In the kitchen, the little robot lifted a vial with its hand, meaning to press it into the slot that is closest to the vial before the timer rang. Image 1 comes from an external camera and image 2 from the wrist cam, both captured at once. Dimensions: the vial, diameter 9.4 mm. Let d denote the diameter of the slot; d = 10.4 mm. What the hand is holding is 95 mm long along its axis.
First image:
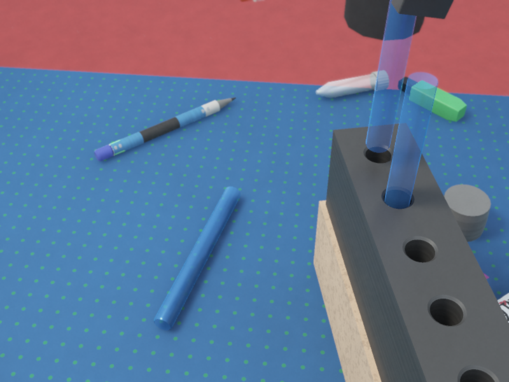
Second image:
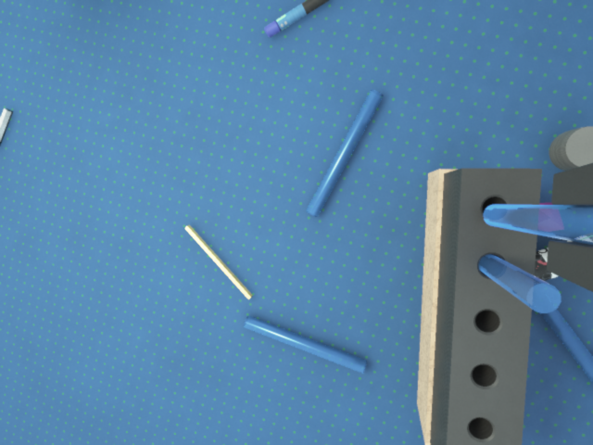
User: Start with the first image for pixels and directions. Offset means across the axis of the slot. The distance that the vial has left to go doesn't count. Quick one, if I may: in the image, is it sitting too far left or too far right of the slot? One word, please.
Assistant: left
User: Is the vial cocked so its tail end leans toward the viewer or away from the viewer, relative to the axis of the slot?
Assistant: away
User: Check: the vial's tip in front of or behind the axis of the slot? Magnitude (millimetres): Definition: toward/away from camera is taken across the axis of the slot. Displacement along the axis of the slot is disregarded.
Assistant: in front, 3.3 mm
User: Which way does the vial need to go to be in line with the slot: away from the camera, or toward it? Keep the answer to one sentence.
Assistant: It needs to go away from the camera.
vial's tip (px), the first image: (377, 145)
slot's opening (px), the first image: (378, 153)
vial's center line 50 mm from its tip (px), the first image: (399, 30)
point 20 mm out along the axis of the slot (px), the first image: (385, 113)
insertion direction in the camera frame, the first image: [0.01, 0.72, 0.70]
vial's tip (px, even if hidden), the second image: (494, 215)
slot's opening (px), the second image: (495, 208)
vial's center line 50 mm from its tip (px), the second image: (553, 221)
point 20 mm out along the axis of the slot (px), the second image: (511, 210)
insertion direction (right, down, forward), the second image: [0.21, -0.08, 0.97]
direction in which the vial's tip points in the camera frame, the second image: [0.19, -0.05, 0.98]
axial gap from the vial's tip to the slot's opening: 6.4 mm
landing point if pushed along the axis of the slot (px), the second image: (489, 214)
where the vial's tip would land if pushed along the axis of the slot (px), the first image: (375, 158)
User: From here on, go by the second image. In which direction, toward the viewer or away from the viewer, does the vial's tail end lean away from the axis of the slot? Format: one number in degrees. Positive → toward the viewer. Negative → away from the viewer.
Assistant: -1
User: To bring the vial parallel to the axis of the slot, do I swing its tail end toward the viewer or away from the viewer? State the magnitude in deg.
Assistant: toward, 1 degree
